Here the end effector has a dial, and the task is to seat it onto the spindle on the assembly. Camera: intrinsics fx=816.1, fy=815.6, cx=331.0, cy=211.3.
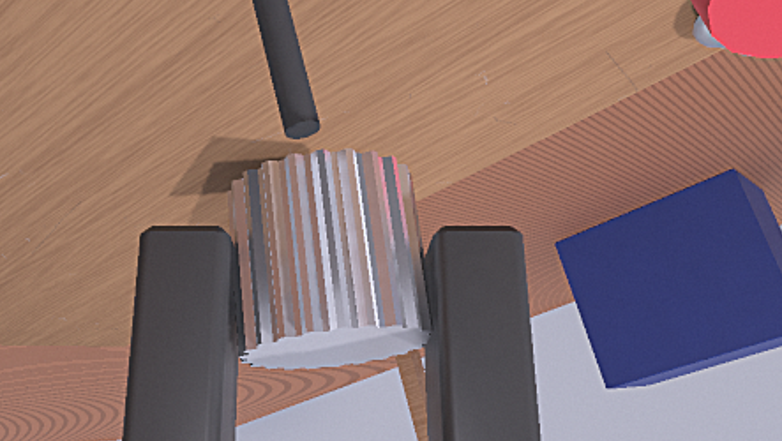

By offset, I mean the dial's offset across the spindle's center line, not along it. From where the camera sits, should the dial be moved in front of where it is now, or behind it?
in front
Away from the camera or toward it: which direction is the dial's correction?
Toward the camera.
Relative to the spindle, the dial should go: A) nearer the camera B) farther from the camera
A
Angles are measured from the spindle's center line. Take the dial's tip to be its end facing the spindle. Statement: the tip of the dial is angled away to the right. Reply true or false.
true
